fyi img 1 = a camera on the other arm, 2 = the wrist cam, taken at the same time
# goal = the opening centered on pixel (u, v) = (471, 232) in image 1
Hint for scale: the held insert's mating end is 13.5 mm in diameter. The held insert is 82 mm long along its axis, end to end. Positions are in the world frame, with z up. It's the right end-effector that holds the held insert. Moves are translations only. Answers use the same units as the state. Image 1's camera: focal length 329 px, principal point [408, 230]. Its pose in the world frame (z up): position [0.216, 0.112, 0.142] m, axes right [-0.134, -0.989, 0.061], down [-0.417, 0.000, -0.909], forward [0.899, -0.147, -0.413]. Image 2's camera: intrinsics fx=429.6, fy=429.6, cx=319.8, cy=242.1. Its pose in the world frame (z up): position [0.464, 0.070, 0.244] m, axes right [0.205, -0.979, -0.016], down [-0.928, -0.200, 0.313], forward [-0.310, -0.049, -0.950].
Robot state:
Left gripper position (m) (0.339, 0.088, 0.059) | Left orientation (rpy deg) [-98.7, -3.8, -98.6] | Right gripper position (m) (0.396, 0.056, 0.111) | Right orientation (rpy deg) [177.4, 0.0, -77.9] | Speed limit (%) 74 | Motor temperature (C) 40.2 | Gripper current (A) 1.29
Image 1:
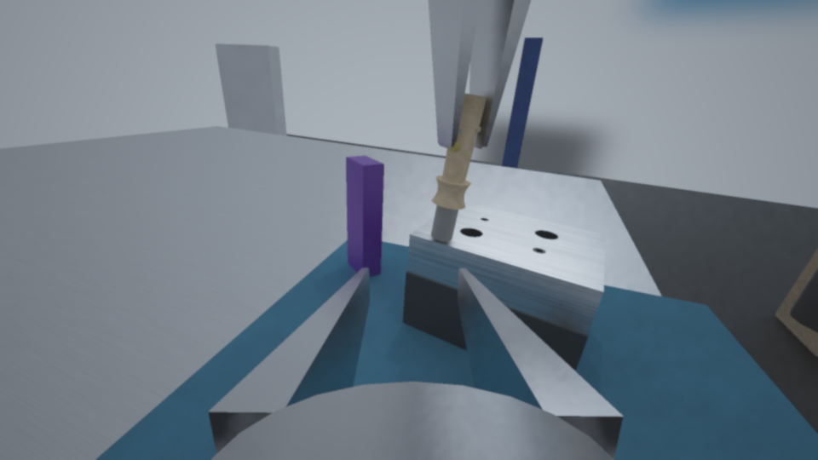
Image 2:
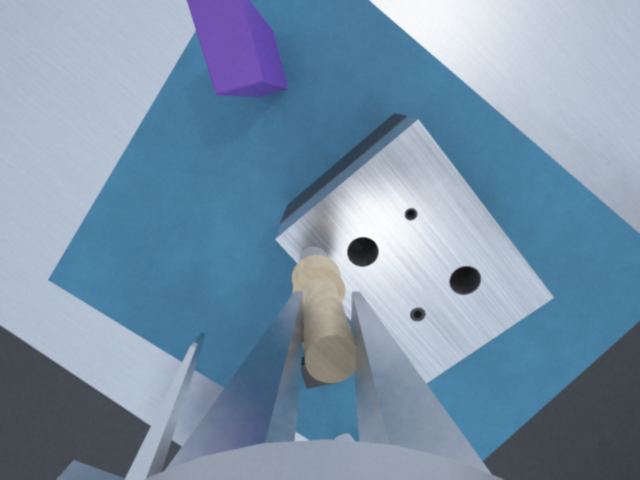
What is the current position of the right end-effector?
(0.396, 0.056, 0.111)
